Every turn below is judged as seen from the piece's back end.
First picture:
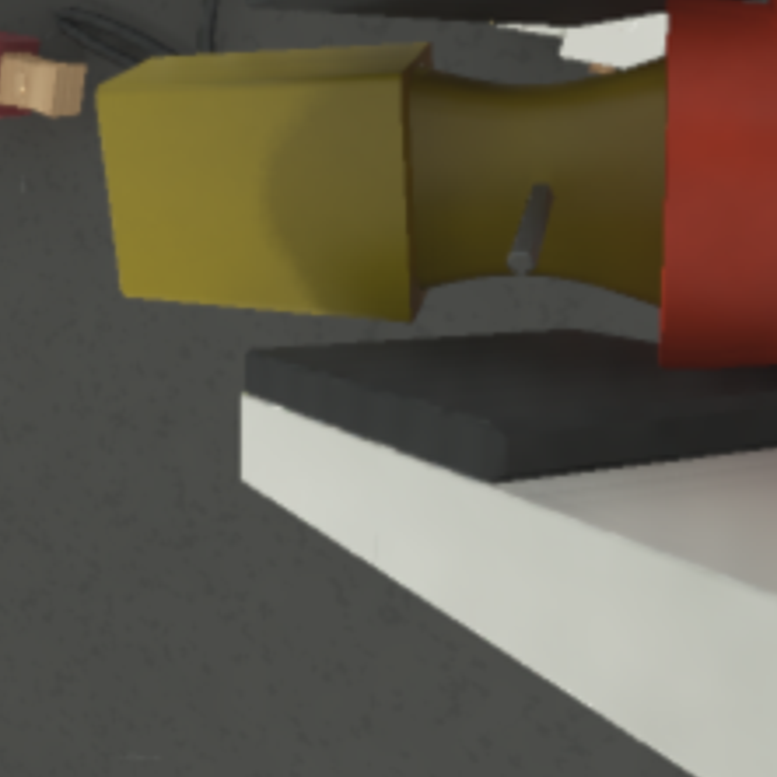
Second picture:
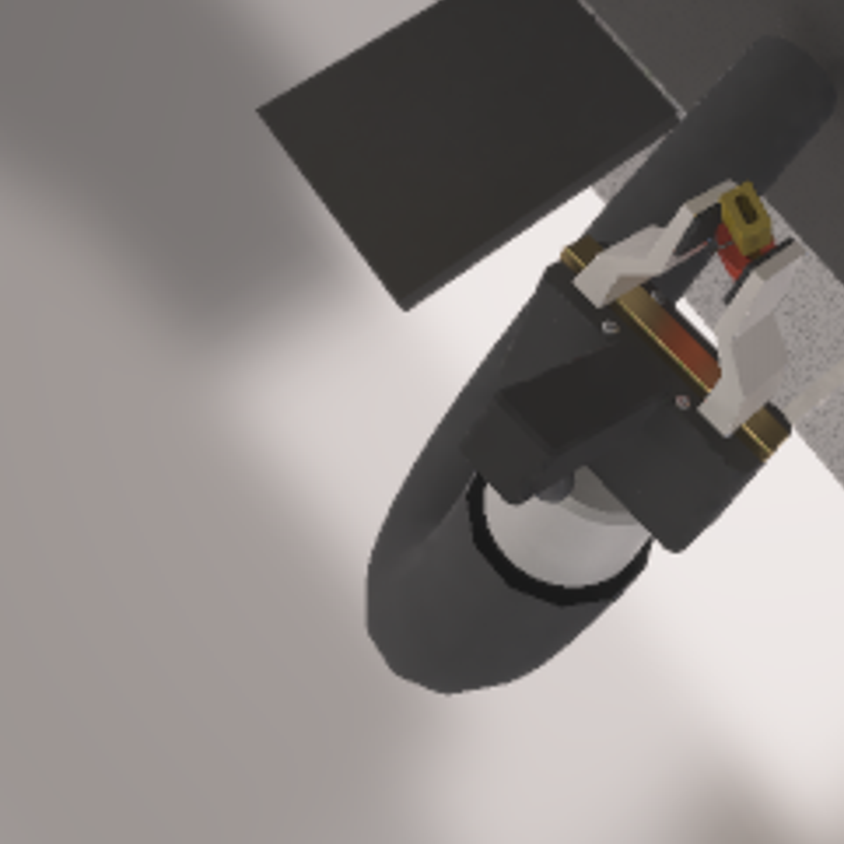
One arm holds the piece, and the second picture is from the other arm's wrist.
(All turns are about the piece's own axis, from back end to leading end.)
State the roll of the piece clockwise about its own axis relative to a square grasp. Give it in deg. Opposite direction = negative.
-17.6
